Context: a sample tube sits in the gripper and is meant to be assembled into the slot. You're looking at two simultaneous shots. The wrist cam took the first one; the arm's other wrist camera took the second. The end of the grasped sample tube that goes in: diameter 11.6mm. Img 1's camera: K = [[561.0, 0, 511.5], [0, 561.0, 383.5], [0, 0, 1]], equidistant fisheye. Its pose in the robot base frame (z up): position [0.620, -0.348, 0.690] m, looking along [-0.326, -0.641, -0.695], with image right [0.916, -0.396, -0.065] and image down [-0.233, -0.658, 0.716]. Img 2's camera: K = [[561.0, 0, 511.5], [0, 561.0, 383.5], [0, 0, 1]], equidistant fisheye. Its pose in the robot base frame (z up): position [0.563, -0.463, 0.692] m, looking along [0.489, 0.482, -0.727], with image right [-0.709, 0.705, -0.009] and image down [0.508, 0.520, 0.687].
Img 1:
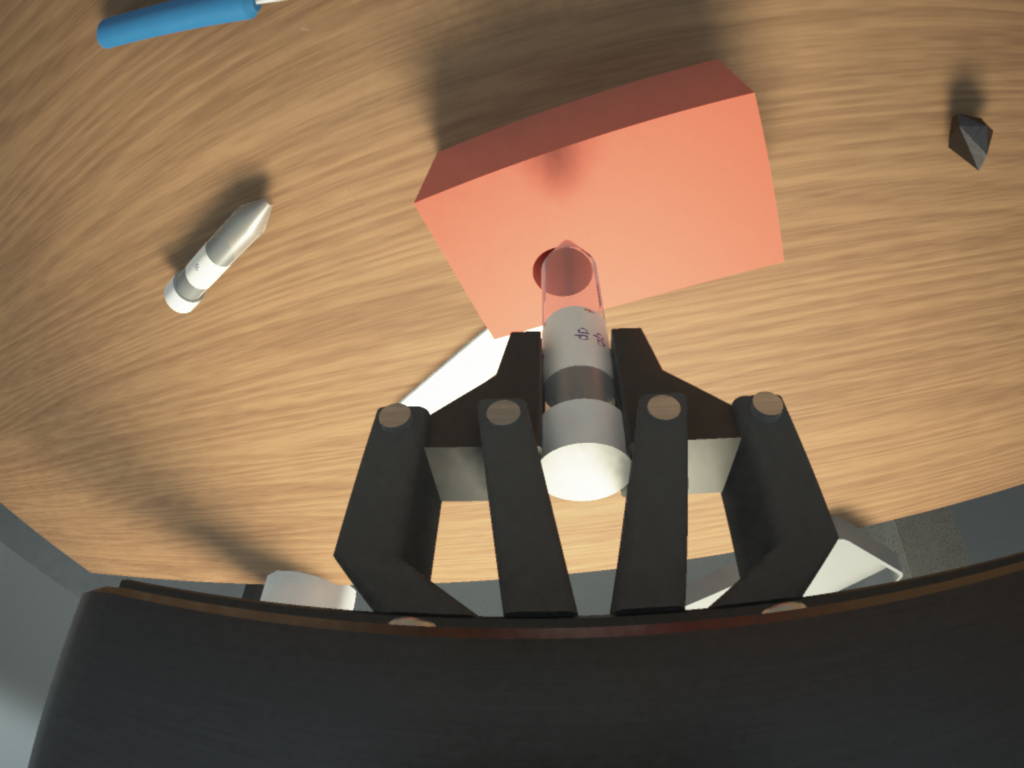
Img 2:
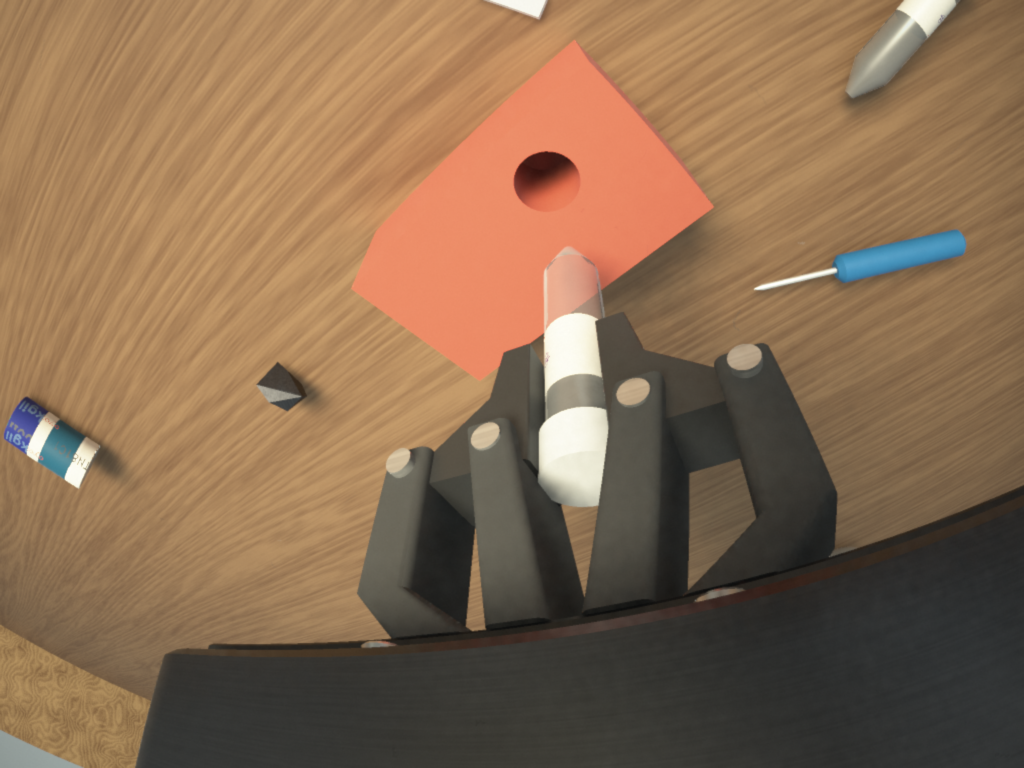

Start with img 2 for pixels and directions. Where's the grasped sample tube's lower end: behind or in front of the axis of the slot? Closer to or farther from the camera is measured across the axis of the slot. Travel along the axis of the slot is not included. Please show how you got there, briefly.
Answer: Img 2: tip at (568, 251), slot at (547, 182)
Img 1: tip at (567, 245), slot at (562, 272)
Let g be the gap along the axis, d the offset away from img 2's camera, and s the offset to the right in img 2
s ≈ 2.7 mm
In img 2 it looks 16.0 mm out along the axis: 0.39 g + 0.92 d - 0.02 s = 16.0
In img 1 it looks -6.0 mm out along the axis: 0.56 g - 0.79 d - 0.23 s = -6.0
Solving: g = 9.4 mm, d = 13.5 mm
Answer: behind
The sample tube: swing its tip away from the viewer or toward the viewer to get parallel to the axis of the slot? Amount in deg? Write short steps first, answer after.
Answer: If it were straight, the sample tube would be seen about 30° from end-on
It's seen about 32° from end-on
Its back end leans 32 - 30 = 2° away from the viewer, so its tip points toward the viewer
Answer: 2° away
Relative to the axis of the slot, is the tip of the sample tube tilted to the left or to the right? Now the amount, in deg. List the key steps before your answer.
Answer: Tip at (568, 251)
50 mm back along its center line: (582, 421)
If it were straight, that would be at (590, 415)
The difference has a component of 8.9 px to the left
At about 6.44 px/mm, that's 8.9 / 6.44 = 1.4 mm
Its back end leans asin(1.4 / 50) = 2° that way, so its tip points to the right
Answer: 2° right
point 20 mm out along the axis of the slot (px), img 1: (563, 323)
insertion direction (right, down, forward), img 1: [0.06, -0.72, 0.69]
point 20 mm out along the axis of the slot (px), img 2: (551, 221)
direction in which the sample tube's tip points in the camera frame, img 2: [0.03, -0.71, 0.71]
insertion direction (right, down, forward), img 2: [0.01, -0.69, 0.73]
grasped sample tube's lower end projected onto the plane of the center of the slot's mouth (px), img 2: (565, 232)
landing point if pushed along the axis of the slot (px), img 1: (566, 224)
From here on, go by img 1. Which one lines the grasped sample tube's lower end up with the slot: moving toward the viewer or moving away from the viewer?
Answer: away
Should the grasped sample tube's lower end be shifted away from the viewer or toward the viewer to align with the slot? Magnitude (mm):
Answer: 13.7 mm away
